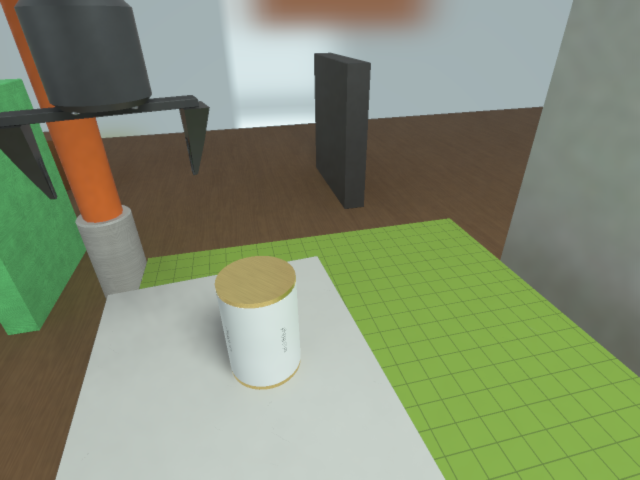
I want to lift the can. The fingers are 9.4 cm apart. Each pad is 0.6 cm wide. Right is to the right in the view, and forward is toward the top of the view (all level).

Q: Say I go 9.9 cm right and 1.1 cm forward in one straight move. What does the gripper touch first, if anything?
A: Nothing
